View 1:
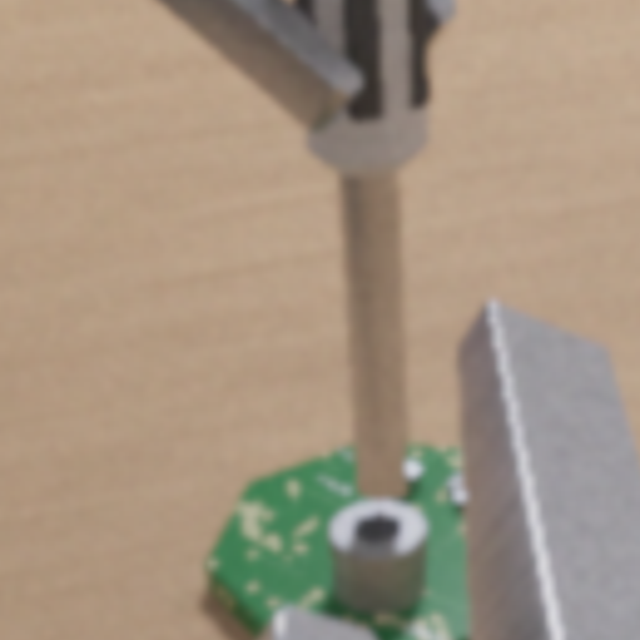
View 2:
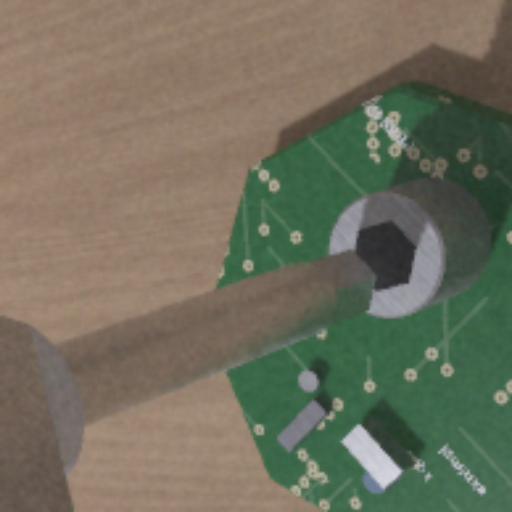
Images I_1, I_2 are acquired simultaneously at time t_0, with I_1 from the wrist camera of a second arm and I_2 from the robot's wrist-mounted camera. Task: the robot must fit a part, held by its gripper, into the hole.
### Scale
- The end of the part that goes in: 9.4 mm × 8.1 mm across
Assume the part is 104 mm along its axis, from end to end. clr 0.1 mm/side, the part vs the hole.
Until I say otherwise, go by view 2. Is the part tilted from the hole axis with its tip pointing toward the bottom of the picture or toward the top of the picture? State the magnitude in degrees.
0 deg
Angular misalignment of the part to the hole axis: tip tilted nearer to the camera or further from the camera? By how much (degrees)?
0 deg
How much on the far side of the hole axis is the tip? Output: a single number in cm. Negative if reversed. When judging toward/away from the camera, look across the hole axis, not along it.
0.22
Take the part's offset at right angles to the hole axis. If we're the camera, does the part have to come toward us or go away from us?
toward us
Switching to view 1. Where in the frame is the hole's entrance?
x=377, y=527
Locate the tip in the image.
x=383, y=488
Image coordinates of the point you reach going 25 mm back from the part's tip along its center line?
x=377, y=359
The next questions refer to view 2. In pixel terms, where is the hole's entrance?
x=383, y=256
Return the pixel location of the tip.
x=347, y=282
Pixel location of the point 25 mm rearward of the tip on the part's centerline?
x=231, y=325
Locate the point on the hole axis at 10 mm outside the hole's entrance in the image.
x=341, y=271
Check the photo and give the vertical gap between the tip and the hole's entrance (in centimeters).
0.63
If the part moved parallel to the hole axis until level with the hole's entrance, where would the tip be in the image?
x=373, y=273
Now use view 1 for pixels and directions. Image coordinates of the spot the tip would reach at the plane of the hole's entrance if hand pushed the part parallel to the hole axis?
x=384, y=519
